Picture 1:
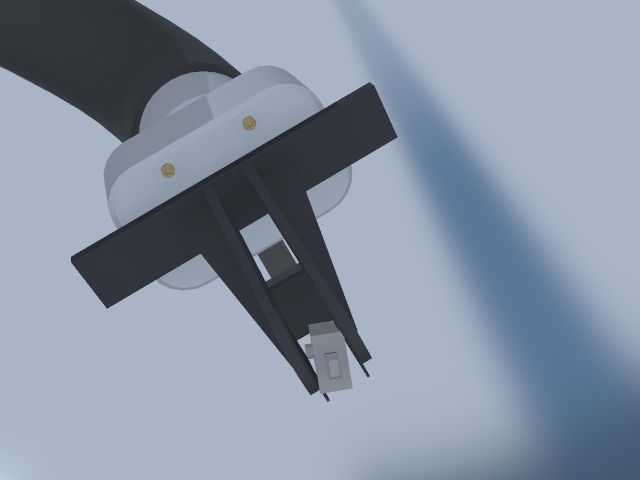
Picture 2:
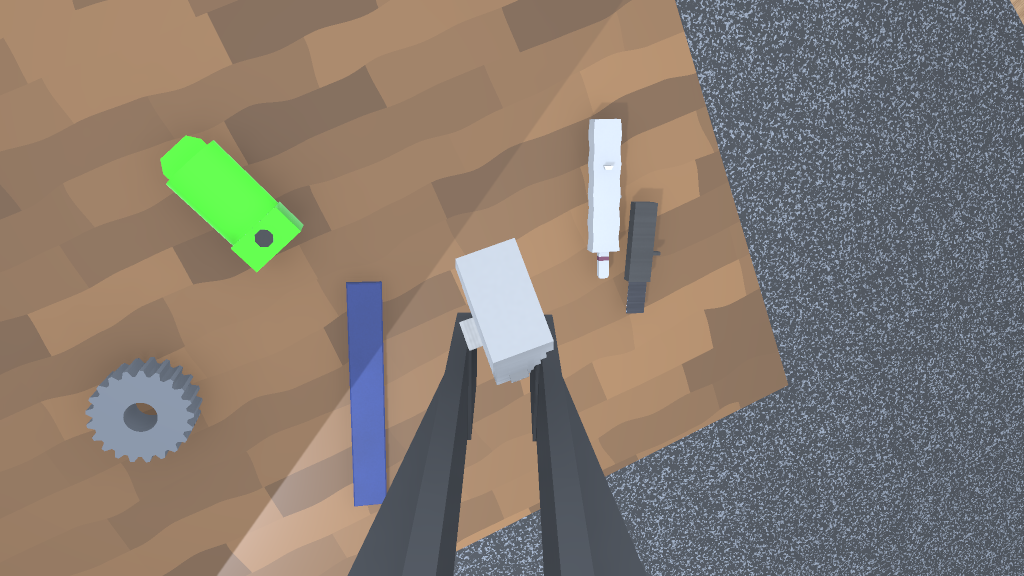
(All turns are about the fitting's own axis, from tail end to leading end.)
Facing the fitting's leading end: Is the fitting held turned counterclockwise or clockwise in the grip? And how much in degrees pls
Clockwise, 21°

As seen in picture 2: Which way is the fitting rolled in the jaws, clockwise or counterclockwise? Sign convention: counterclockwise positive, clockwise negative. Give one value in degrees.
21
